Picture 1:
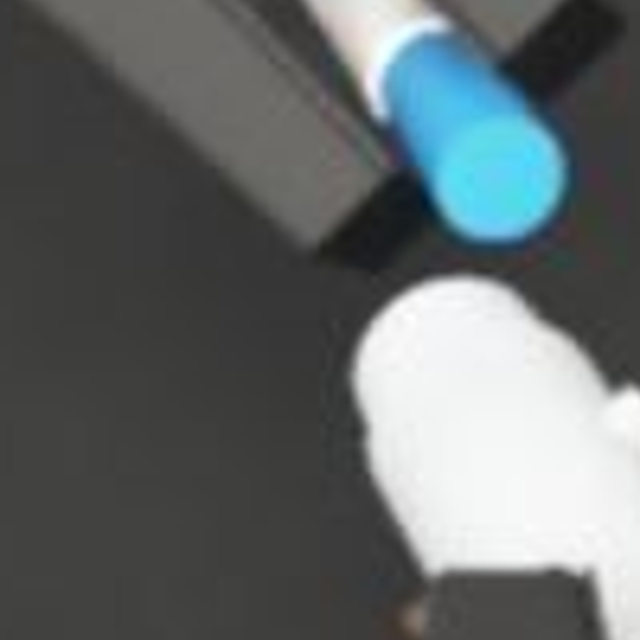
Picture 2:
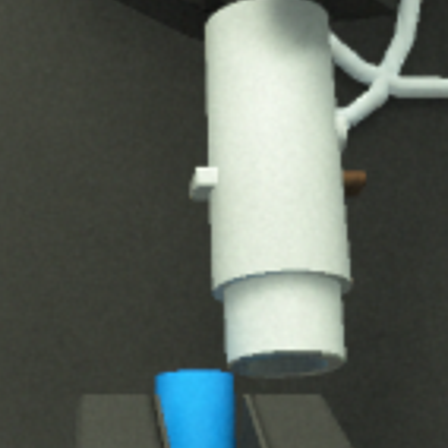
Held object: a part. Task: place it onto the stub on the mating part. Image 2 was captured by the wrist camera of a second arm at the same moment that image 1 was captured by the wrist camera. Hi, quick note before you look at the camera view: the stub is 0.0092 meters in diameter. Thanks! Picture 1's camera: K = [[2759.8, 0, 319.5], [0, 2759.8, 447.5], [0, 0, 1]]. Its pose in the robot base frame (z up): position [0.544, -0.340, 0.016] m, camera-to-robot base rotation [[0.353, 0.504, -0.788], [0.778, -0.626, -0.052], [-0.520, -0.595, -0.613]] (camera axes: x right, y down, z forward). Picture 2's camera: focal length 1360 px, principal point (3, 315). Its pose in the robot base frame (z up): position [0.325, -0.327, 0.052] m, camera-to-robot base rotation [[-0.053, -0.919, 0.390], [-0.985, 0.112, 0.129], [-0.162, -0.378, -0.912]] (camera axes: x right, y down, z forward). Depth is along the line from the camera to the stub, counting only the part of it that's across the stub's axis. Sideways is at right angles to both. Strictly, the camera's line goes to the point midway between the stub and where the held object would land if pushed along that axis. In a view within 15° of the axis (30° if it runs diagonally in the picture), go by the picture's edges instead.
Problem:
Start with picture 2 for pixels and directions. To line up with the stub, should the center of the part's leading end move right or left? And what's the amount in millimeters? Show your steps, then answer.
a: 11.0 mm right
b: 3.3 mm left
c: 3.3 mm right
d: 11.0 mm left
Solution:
Leading end at (286, 365), stub at (194, 376)
Gap along the axis ≈ 2.4 mm
Pushed straight on, it lands at (286, 385)
Its miss has a component of 92.0 px right
Scale that way ≈ 8.36 px/mm
Offset = 92.0 / 8.36 = 11.0 mm
Answer: d
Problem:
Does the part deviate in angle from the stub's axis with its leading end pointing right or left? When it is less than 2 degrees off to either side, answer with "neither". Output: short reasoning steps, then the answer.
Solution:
Leading end at (286, 365)
30 mm back along its center line: (272, 141)
If it were straight, that would be at (276, 135)
The difference has a component of 3.1 px left
At about 7.89 px/mm, that's 3.1 / 7.89 = 0.4 mm
Its rear end leans asin(0.4 / 30) = 1° that way, so its leading end points right
Answer: neither
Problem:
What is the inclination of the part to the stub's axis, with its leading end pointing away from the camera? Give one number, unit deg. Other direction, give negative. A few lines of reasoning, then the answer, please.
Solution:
Leading end at (286, 365)
30 mm back along its center line: (272, 141)
If it were straight, that would be at (276, 135)
The difference has a component of 4.6 px away from the camera
At about 2.5 px/mm, that's 4.6 / 2.5 = 1.8 mm
Its rear end leans asin(1.8 / 30) = 3° that way, so its leading end points toward the camera
Answer: -3
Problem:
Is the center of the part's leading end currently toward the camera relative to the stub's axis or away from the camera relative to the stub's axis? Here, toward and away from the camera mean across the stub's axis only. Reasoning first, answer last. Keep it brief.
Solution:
Picture 2: leading end at (286, 365), stub at (194, 376)
Picture 1: leading end at (449, 367), stub at (499, 178)
Let g be the gap along the axis, d the offset away from picture 2's camera, and s the offset to the right in picture 2
s ≈ 11.0 mm
In picture 2 it looks 1.1 mm out along the axis: 0.99 g - 0.15 d + 0.01 s = 1.1
In picture 1 it looks 9.3 mm out along the axis: 0.42 g + 0.91 d + 0.01 s = 9.3
Solving: g = 2.4 mm, d = 9.0 mm
Answer: Away
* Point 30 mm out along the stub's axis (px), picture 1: (614, 344)
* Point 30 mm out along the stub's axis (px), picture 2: (187, 136)
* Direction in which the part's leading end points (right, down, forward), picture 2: [0.00, 0.97, -0.26]
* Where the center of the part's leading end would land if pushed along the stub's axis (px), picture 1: (442, 353)
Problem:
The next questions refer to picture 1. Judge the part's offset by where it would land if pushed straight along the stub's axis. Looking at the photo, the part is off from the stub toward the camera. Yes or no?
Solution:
No
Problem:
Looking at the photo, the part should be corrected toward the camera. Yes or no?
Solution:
Yes
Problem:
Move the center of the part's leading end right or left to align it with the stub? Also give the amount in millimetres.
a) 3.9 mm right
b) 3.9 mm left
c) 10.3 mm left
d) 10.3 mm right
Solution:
d
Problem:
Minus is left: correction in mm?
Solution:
10.3 mm
